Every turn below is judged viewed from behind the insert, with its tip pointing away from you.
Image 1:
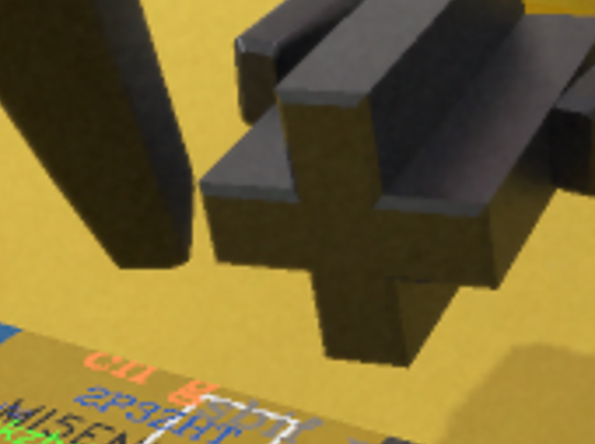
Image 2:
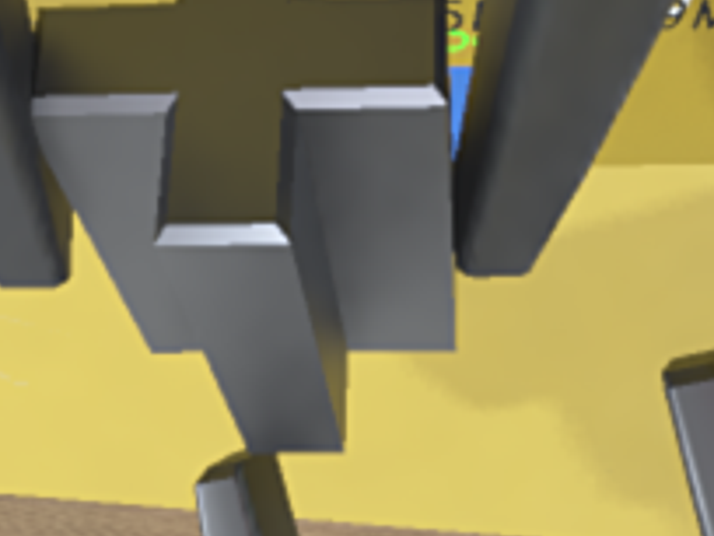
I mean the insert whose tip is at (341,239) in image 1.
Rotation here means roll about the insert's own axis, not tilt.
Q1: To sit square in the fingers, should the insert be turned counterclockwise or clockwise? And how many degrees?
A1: 4.4° counterclockwise
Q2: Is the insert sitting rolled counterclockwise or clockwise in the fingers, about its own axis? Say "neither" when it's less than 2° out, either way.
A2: Clockwise
